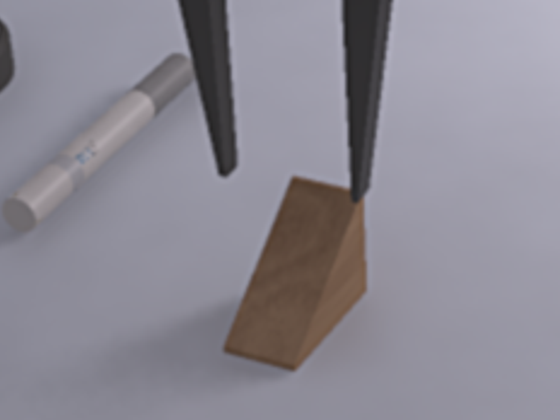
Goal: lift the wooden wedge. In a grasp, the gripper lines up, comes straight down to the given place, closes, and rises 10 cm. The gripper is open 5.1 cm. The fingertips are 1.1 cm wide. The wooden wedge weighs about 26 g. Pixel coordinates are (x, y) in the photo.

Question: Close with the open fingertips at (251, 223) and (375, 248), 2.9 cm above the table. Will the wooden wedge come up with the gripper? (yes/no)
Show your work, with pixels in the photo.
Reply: Way in: clear.
The fingers overlap it by 1.1 cm from their tips.
Width at the pads: 3.0 cm
Once gripped, the pads press on it head-on.
Weight: about 26 g
Center of mass: (306, 275), 0.7 cm horizontally from the middle of where it's gripped
The pads can hold that.
Answer: yes
